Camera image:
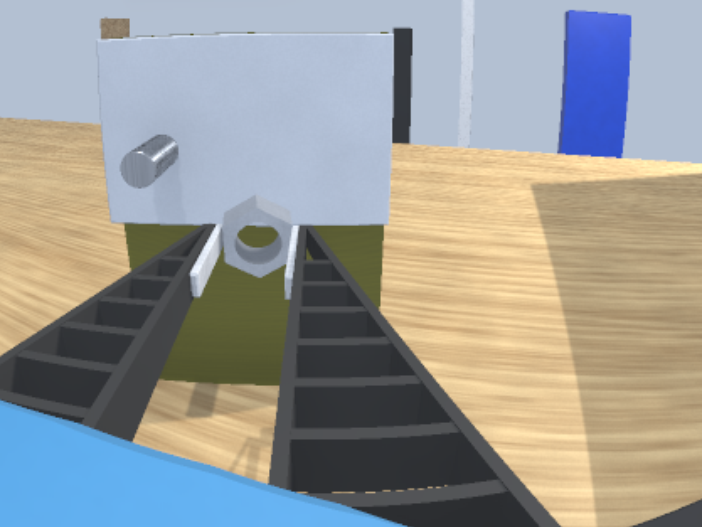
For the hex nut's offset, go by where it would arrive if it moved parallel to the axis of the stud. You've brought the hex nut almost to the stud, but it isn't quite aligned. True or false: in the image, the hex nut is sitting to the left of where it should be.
False

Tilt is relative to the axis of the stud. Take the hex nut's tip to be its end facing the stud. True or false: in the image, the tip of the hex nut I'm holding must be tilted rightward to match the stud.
True

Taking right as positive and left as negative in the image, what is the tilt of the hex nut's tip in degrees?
-6.2°

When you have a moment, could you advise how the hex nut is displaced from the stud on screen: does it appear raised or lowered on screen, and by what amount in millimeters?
Lowered, 14 mm

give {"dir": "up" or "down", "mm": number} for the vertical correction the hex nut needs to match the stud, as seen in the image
{"dir": "up", "mm": 14}

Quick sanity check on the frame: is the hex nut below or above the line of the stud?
Below
